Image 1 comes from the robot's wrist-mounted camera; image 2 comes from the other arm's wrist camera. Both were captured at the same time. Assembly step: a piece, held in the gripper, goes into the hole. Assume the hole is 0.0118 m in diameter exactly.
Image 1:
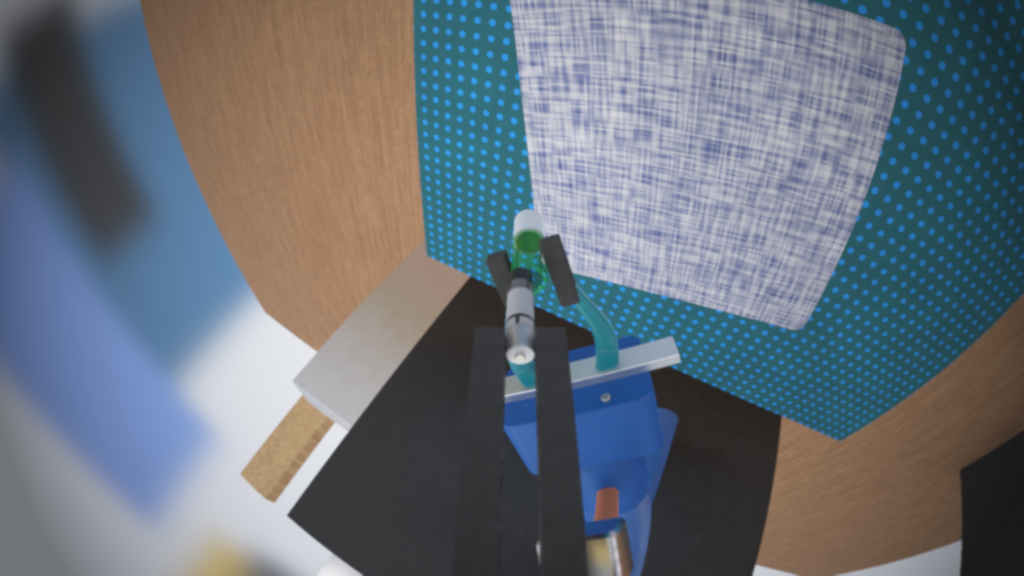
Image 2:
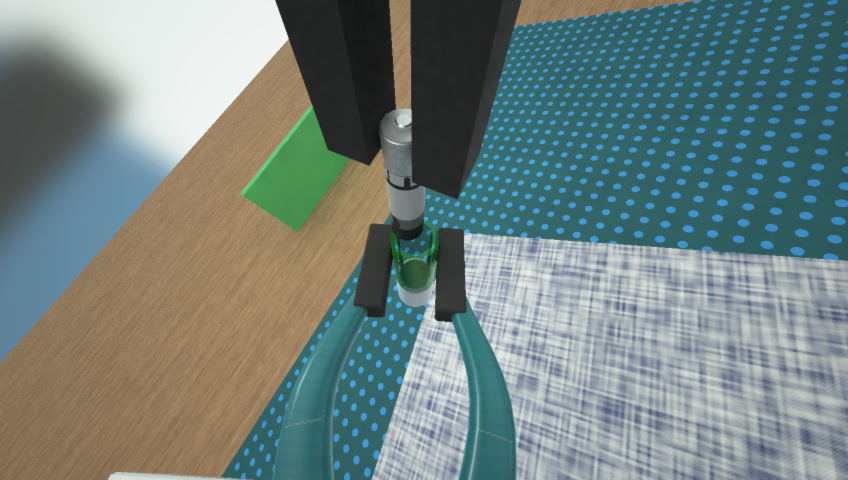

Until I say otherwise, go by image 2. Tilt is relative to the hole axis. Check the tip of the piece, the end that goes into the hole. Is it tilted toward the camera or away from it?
Away from it

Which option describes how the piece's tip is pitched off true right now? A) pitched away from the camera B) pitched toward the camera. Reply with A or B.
A

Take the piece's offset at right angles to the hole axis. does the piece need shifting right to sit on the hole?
yes

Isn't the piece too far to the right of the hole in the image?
No

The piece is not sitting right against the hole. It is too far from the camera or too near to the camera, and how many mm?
Too far from the camera, by 3.8 mm.
